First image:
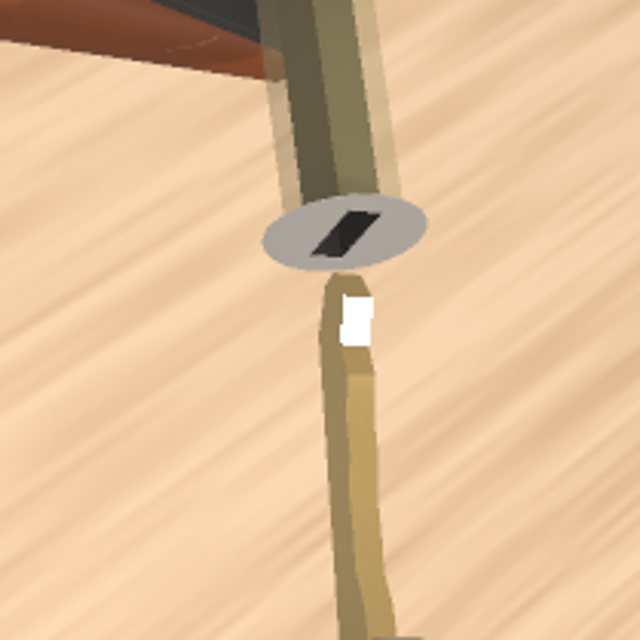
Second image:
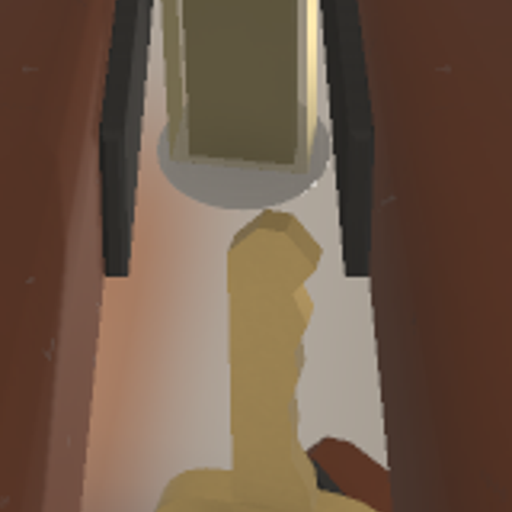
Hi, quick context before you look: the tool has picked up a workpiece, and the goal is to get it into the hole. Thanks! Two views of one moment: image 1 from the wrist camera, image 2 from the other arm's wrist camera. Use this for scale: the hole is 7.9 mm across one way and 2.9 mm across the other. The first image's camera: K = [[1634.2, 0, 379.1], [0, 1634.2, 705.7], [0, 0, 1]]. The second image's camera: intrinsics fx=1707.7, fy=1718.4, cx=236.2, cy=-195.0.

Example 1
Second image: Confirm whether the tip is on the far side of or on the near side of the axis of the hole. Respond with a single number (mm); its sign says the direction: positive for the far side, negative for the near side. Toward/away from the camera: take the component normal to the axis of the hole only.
-2
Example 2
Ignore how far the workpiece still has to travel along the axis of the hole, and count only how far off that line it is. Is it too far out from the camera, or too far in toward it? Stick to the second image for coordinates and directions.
Too far in toward the camera, 2 mm.
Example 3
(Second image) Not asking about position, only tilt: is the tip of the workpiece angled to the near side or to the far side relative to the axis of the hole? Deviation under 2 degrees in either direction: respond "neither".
Far side
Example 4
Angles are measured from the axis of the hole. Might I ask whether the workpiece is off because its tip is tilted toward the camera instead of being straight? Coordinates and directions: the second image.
No
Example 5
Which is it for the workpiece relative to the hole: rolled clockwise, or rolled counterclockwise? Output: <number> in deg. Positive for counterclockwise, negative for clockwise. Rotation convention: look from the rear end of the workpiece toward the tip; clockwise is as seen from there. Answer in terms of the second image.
6.6
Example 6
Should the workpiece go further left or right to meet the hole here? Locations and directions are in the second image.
left
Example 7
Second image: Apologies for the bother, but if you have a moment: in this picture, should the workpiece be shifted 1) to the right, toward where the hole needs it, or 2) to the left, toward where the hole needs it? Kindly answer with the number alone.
2
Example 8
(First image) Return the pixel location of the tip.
[342, 280]
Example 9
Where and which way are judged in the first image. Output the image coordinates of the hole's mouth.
[344, 234]
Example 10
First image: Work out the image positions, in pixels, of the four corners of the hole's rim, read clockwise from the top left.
[348, 209], [382, 212], [341, 257], [309, 255]
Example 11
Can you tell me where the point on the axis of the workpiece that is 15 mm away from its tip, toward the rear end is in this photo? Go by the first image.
[356, 467]
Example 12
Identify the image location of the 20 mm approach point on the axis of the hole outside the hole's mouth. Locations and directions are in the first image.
[378, 477]
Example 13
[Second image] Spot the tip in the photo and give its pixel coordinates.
[275, 220]
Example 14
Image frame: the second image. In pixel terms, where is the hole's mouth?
[244, 146]
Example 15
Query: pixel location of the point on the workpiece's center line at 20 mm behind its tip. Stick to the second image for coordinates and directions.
[276, 414]
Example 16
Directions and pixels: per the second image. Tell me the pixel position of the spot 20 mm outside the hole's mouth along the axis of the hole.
[249, 332]
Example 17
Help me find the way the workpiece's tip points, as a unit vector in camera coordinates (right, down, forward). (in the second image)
[-0.01, -0.89, -0.46]
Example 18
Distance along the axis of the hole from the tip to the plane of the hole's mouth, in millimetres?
5 mm
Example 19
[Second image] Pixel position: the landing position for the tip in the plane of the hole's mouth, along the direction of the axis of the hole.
[274, 169]
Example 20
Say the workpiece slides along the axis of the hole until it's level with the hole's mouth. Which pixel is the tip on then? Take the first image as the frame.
[334, 216]
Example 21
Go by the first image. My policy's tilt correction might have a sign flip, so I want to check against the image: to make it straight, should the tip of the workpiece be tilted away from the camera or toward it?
The tip should be tilted toward the camera.
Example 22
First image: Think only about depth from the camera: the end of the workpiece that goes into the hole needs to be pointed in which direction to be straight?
Toward the camera
